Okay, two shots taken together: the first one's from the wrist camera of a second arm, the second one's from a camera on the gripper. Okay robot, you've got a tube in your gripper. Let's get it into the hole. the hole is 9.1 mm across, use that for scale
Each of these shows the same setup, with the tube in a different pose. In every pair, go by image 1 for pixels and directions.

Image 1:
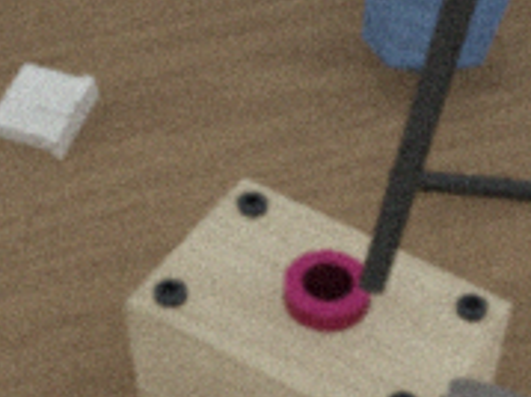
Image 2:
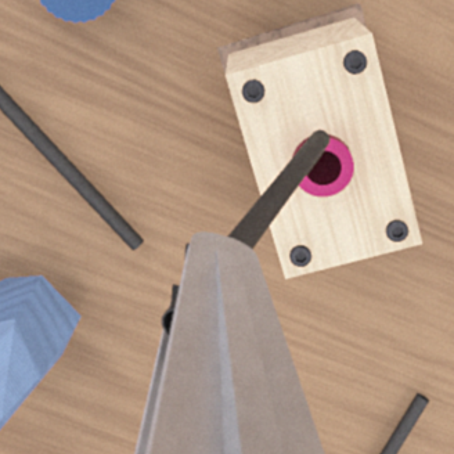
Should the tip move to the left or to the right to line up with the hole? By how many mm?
Left, 7 mm
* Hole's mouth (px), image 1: (327, 282)

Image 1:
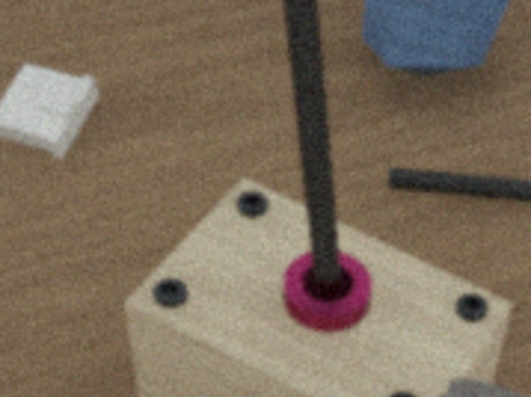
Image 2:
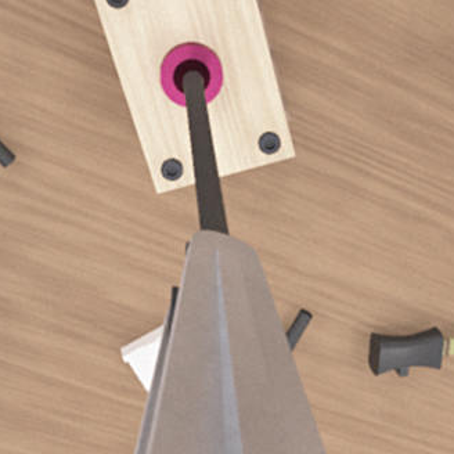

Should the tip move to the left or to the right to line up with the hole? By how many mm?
0 mm
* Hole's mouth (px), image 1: (327, 282)
